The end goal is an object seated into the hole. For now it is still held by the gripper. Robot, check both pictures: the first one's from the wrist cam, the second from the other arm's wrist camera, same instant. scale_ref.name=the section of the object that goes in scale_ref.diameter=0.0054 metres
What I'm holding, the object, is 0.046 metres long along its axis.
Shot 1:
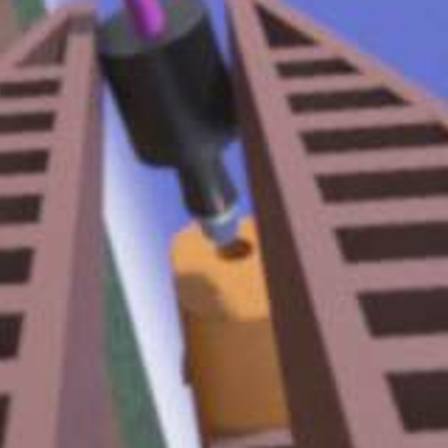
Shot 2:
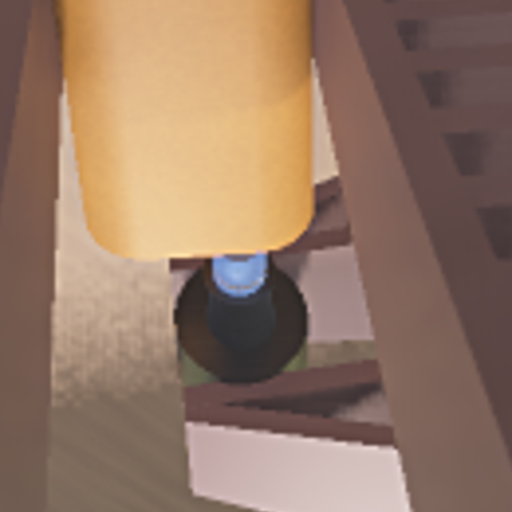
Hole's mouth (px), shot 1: x=234, y=249
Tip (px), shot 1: x=223, y=234
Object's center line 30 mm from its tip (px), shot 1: x=153, y=38
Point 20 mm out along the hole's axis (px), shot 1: x=218, y=126
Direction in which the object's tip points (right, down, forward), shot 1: [0.32, 0.85, 0.41]
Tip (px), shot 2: x=238, y=244
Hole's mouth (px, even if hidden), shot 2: x=164, y=208
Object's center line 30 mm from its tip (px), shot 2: x=242, y=371
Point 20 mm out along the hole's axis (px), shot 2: x=176, y=333
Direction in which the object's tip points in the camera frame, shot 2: [-0.10, -0.65, -0.75]
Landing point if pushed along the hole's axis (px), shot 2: x=235, y=191
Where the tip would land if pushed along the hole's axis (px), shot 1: x=230, y=282
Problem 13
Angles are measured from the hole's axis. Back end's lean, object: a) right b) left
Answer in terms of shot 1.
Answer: b
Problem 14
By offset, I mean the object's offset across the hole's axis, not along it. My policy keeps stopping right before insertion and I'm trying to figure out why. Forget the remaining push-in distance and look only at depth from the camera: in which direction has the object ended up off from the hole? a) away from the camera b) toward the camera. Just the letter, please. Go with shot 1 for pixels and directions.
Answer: b
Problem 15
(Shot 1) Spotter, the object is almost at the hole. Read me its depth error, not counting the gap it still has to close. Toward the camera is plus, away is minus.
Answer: +6.9 mm
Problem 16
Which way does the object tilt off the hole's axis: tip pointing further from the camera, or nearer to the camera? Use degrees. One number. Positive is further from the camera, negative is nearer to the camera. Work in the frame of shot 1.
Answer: 0.6
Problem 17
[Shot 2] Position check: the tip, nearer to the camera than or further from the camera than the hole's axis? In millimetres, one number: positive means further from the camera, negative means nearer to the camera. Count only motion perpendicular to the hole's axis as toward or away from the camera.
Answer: 1.5
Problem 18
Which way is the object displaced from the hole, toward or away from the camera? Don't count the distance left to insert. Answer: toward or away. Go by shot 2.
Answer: away
